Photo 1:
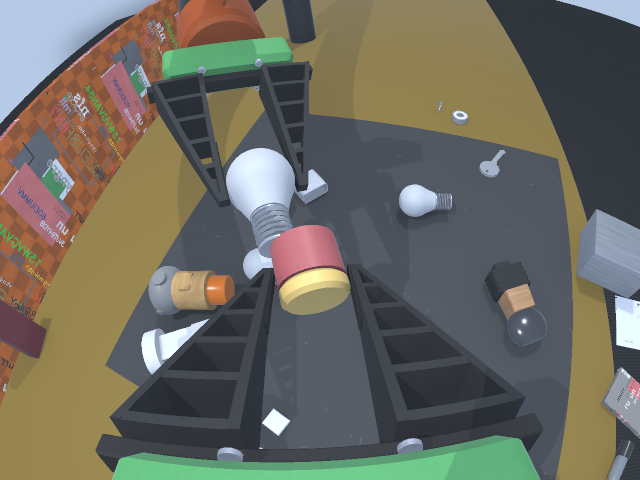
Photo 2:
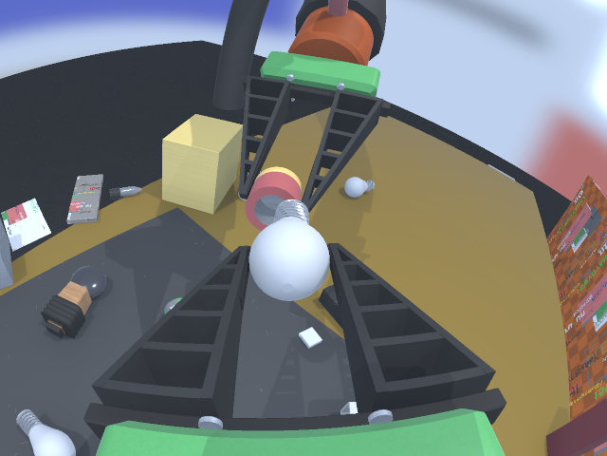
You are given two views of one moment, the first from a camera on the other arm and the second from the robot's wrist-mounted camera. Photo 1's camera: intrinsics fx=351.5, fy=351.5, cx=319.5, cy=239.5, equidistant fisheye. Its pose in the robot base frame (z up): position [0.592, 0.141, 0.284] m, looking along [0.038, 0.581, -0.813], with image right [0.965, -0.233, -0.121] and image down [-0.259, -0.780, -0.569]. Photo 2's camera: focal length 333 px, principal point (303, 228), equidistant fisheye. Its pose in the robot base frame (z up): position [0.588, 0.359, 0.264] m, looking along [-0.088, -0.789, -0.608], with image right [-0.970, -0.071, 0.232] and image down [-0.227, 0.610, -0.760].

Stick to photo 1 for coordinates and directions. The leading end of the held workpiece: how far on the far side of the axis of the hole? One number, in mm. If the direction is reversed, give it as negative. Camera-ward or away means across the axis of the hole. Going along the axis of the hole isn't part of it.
-1.3

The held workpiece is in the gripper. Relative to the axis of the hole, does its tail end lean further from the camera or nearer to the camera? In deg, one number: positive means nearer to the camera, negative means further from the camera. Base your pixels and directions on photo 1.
0

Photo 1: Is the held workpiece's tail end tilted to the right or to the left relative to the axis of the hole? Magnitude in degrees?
3° left

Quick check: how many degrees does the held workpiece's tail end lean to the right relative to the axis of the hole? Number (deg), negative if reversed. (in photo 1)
-3

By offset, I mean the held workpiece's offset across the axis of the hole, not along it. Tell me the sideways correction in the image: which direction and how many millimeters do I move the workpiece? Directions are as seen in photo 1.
Right, 10.0 mm

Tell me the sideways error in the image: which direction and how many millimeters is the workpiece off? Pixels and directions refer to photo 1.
Left, 10.0 mm

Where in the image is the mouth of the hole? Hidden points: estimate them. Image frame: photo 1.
(302, 244)

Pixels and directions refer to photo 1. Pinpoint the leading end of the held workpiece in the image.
(278, 247)

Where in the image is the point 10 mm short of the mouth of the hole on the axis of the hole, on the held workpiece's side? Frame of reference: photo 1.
(297, 225)

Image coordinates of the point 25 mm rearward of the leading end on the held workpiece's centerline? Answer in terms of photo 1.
(265, 201)

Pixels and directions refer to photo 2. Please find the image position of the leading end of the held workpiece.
(292, 213)

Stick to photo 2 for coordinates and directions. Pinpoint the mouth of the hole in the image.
(272, 211)

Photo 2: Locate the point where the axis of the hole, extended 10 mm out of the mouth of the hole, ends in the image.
(269, 221)

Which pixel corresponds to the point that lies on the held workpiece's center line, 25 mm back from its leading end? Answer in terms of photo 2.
(290, 243)

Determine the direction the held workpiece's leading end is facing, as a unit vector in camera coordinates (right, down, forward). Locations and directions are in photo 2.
[0.00, -0.55, 0.83]

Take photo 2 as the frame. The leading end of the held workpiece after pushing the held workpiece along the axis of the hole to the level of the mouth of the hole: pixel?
(292, 212)

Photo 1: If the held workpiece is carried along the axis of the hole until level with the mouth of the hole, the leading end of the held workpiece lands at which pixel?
(278, 249)
